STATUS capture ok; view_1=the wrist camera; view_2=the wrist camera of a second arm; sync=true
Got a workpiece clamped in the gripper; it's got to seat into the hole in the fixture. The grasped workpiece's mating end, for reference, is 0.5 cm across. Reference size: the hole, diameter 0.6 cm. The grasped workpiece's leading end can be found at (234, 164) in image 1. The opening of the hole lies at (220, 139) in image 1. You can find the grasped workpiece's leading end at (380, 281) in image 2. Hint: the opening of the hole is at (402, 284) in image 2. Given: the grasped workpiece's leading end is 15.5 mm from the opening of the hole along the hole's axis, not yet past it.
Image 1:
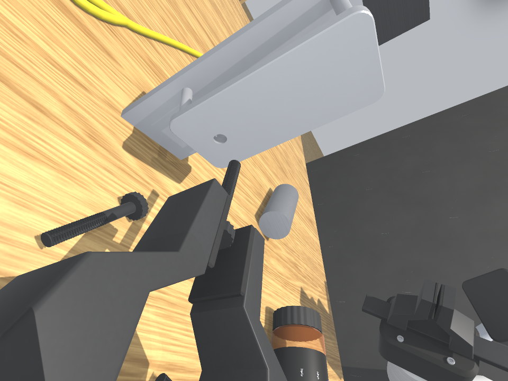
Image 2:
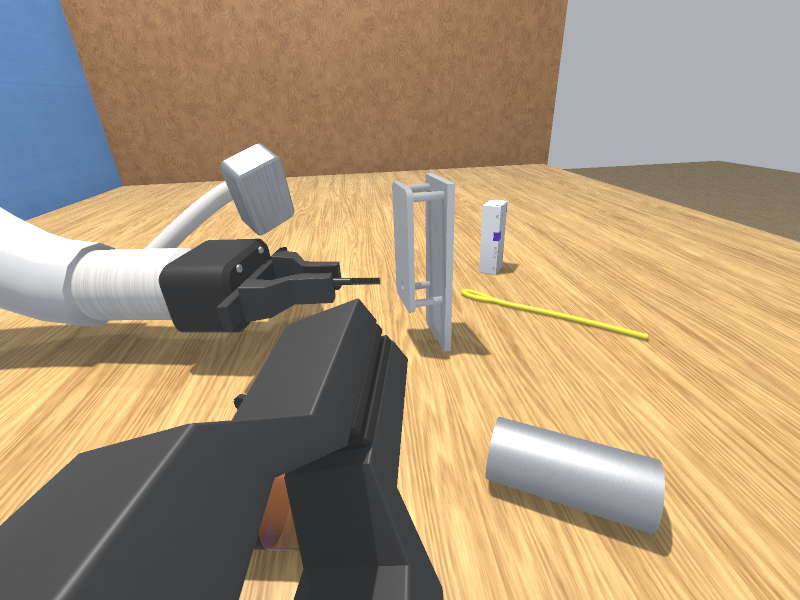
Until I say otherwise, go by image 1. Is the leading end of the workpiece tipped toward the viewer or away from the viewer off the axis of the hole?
away
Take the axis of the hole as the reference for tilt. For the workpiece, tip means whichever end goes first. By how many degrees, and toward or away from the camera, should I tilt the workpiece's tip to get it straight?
15 degrees, toward the camera.
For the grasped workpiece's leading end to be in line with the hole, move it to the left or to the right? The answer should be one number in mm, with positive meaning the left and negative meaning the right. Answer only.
6.0
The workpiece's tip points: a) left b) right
b
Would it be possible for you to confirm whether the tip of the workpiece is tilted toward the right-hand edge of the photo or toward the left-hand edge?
It is tilted toward the right-hand edge.
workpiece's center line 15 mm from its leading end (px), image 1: (227, 189)
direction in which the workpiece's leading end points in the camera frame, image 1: [0.12, -0.67, 0.74]
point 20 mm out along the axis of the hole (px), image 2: (373, 288)
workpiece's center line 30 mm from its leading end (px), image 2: (335, 281)
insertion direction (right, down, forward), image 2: [0.97, -0.14, 0.21]
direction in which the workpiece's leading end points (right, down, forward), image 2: [0.99, -0.01, -0.10]
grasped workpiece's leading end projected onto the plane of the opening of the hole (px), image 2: (402, 277)
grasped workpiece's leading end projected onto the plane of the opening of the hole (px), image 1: (233, 136)
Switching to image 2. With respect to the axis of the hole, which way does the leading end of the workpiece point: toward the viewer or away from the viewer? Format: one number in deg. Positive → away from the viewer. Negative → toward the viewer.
-18
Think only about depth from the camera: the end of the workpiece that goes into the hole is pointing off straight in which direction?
Toward the camera
